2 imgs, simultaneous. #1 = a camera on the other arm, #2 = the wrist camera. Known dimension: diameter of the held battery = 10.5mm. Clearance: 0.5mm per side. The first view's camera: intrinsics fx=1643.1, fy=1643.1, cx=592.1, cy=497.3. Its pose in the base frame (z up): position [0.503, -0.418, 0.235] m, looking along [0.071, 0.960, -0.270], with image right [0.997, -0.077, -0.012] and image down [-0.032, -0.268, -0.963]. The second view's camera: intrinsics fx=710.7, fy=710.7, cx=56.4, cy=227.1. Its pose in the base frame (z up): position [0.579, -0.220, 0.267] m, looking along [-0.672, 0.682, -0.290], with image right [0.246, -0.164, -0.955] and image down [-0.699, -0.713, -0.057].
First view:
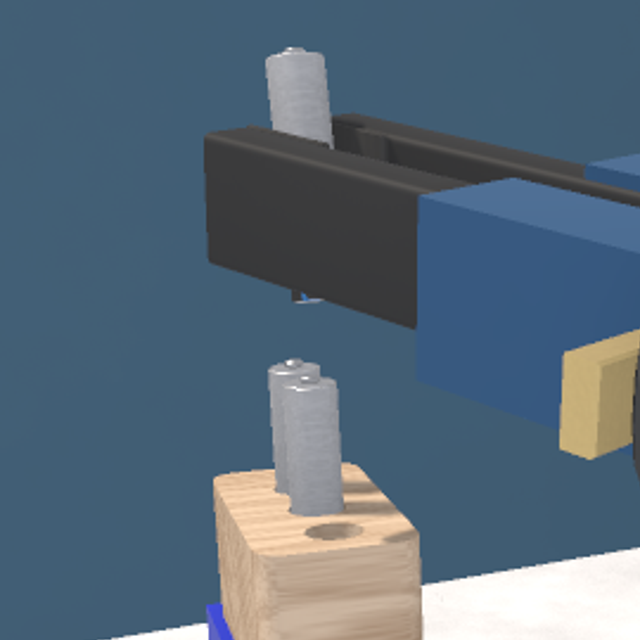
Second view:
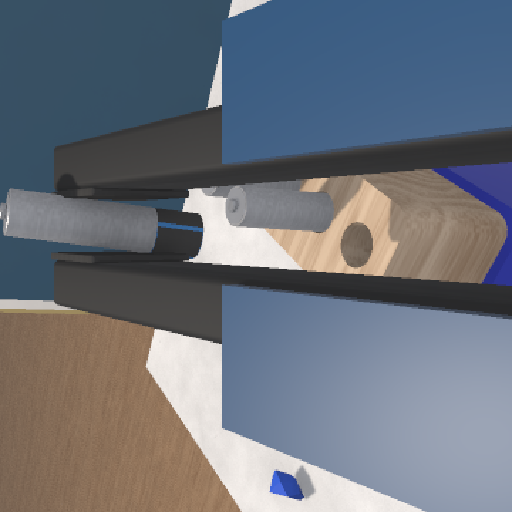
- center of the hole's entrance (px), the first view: [334, 531]
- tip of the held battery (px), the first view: [321, 300]
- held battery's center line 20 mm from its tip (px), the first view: [309, 190]
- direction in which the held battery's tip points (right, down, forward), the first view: [0.09, 0.99, 0.11]
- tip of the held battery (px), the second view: [196, 236]
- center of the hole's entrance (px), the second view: [356, 245]
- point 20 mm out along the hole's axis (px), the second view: [286, 240]
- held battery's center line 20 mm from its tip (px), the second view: [111, 225]
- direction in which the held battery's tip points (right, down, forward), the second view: [0.98, 0.13, 0.13]
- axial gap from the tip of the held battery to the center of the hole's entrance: 44 mm
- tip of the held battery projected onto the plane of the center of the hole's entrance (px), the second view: [357, 245]
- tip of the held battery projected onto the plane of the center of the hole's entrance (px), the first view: [334, 531]

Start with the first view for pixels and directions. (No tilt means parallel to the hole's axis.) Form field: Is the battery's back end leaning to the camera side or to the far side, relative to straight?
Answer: The back end leans 9.8° to the far side.

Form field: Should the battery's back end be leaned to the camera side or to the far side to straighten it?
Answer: The back end should be leaned 9.8° to the camera side.

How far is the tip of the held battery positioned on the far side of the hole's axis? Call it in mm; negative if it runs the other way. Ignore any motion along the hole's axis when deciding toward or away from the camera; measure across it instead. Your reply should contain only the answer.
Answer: 0

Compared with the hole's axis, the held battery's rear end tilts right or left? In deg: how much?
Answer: left, 3.0 deg

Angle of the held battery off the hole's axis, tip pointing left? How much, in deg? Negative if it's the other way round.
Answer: -3.0
